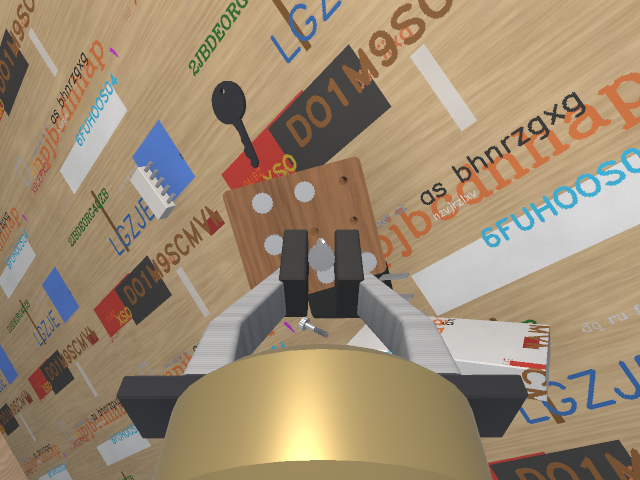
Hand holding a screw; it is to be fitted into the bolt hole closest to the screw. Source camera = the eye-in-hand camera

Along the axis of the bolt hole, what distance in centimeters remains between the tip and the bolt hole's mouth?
Hard to tell when looking along the axis: probably 3.00 to 5.10 cm. A side view would settle it.
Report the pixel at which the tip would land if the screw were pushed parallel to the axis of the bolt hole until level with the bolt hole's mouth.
[313, 232]
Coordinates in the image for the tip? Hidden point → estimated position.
[321, 242]
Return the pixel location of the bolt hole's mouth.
[314, 231]
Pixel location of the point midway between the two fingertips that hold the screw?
[321, 248]
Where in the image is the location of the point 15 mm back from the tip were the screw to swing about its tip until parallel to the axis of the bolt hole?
[325, 248]
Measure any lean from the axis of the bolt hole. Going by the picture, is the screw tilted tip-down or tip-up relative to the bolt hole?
tip-up
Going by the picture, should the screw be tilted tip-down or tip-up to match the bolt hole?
tip-down
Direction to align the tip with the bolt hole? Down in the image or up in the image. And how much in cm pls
0.06 cm up
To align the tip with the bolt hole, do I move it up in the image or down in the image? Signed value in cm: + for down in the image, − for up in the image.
-0.06
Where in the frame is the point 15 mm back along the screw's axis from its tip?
[321, 254]
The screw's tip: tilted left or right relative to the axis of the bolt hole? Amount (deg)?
6° right
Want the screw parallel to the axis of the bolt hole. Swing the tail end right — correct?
yes
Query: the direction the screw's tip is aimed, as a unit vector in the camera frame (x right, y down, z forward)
[0.00, -0.27, 0.96]
